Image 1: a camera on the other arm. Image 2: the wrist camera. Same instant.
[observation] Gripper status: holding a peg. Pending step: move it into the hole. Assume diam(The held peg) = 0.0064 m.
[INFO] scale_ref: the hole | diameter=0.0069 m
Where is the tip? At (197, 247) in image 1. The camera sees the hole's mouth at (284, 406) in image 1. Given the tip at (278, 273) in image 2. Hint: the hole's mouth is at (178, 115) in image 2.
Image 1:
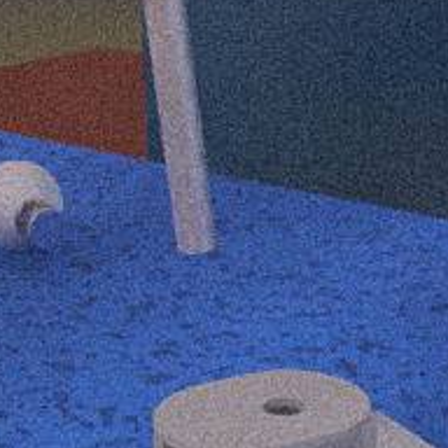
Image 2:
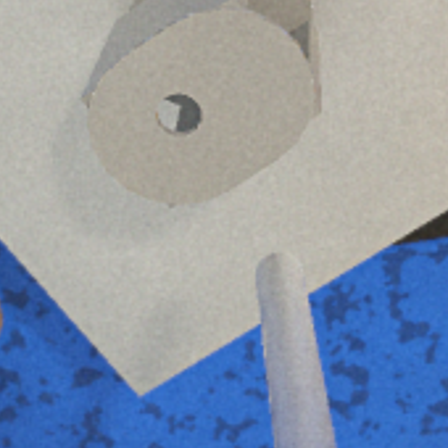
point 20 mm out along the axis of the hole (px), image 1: (283, 288)
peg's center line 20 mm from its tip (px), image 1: (181, 128)
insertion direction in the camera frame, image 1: [0.02, 0.94, 0.34]
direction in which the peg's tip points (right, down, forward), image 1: [0.12, 0.93, 0.34]
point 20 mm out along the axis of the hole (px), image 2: (163, 181)
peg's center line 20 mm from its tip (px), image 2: (293, 368)
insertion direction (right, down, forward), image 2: [-0.01, -0.29, 0.96]
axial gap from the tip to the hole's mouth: 22.2 mm
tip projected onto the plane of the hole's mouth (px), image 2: (281, 190)
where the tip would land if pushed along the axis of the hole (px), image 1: (200, 372)

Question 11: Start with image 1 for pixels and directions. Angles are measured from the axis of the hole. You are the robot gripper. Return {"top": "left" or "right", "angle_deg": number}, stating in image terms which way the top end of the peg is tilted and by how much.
{"top": "left", "angle_deg": 6}

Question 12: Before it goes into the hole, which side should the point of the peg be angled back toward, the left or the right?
It should be angled back toward the left.

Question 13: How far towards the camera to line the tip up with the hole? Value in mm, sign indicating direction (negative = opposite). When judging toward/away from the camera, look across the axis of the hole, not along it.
14.3

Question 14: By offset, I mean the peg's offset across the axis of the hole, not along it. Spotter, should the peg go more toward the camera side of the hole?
Yes

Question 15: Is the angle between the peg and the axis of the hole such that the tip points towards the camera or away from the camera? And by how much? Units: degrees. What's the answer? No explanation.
0°
